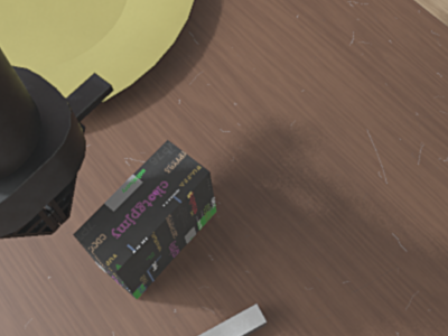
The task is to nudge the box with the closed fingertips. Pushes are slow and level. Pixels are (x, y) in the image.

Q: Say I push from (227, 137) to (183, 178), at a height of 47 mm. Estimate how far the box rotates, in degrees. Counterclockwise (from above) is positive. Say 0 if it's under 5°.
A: 0
